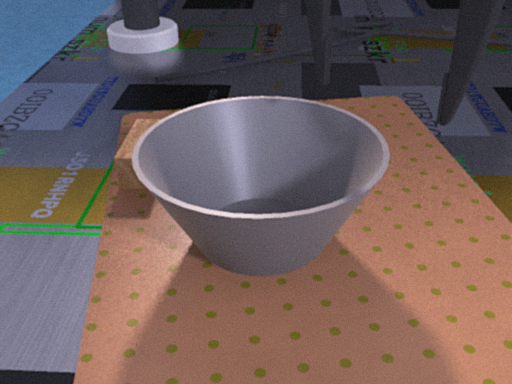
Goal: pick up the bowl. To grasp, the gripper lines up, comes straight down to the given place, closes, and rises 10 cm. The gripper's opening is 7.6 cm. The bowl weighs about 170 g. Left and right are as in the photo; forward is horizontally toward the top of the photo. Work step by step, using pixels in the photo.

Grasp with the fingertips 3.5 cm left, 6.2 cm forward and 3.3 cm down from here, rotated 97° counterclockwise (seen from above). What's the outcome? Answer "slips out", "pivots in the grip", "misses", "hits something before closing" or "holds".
Open fingertips: (273, 131) and (336, 95)
Their height above the table: 6.1 cm
Way in: clear.
The fingers overlap it by 0.5 cm from their tips.
Width at the pads: 0.6 cm
Once gripped, the pads press on it about 15° from head-on.
Weight: about 170 g
Center of mass: (261, 197), 7.3 cm horizontally from the middle of where it's gripped
That's more twist than the pads can resist.
Answer: pivots in the grip
